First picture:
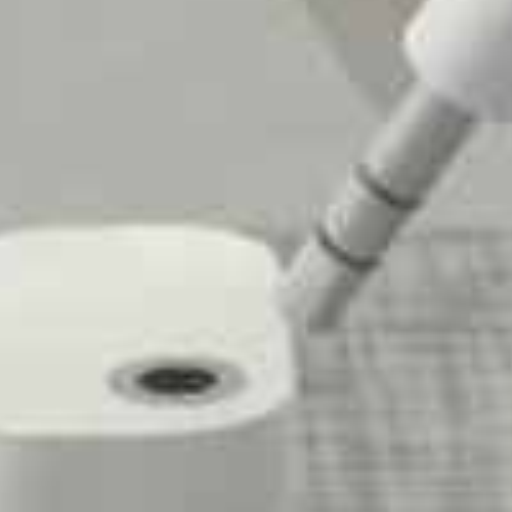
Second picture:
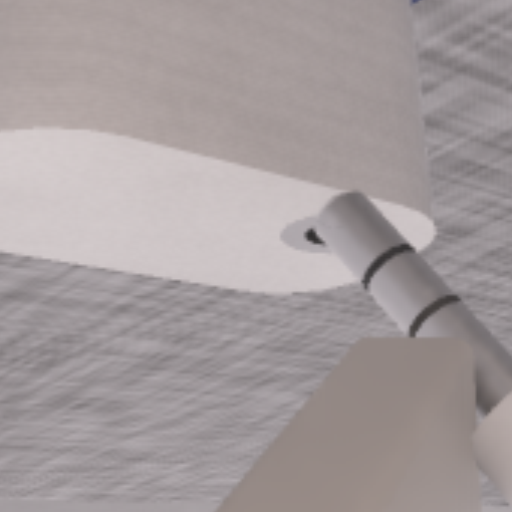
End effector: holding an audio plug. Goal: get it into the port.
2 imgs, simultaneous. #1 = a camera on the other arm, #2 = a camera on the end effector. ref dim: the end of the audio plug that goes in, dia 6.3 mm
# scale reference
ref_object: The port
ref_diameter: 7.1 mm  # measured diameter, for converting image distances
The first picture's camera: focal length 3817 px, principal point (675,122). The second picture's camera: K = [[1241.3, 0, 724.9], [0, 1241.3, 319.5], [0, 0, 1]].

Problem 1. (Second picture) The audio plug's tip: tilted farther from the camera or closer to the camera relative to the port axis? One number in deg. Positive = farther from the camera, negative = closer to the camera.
13.0
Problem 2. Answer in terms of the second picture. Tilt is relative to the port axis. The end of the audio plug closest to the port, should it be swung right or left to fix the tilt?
It should be swung right.
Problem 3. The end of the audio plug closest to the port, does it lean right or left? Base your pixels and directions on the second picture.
It leans left.
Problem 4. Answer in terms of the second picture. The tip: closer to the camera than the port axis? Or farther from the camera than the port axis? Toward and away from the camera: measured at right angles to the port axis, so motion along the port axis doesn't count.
closer
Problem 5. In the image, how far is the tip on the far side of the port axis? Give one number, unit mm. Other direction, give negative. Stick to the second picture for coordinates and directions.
-13.6
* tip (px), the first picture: (297,315)
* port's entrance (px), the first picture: (177,380)
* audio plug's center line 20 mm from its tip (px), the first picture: (410,154)
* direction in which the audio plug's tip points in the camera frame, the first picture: [-0.53, 0.72, 0.45]
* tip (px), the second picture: (335,208)
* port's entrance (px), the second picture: (337,233)
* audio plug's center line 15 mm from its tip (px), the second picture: (424,307)
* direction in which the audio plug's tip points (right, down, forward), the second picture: [-0.68, -0.69, 0.26]
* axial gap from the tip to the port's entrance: 2.6 mm
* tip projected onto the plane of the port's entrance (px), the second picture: (333,185)
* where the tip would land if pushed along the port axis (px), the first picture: (297,343)
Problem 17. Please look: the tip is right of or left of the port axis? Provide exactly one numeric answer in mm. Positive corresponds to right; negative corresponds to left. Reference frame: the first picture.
10.5
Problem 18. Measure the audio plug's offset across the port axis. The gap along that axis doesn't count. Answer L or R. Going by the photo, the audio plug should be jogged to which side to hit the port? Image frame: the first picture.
L
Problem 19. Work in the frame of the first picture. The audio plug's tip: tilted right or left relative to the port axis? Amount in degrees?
28.6° left
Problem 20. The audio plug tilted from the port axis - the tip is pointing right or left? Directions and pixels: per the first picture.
left
